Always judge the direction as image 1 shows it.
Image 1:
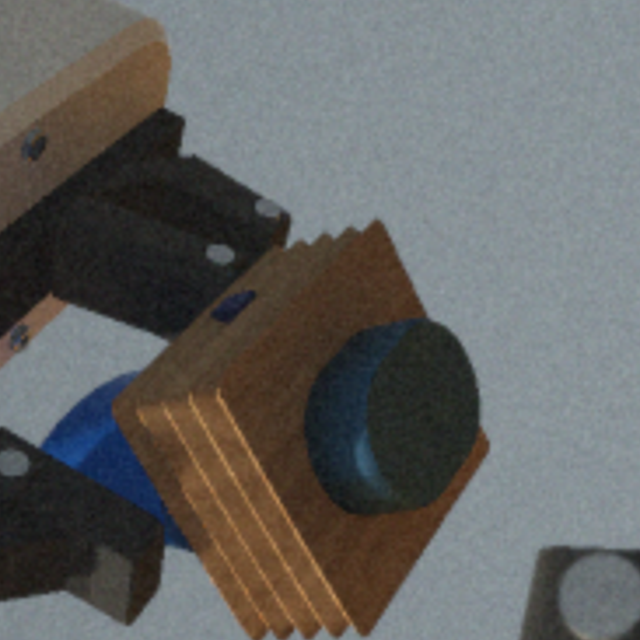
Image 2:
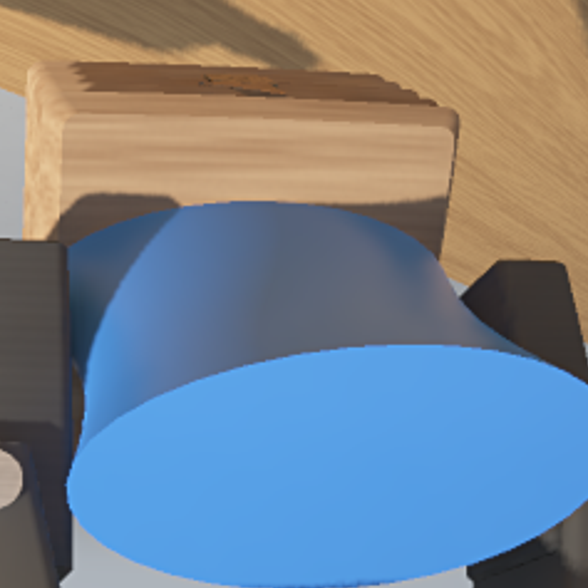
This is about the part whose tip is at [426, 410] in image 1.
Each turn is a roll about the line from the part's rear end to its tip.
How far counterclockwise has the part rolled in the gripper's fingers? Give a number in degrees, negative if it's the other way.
-1.7
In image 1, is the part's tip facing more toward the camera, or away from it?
Toward
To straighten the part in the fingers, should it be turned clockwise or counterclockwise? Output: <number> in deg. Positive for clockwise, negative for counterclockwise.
-1.7
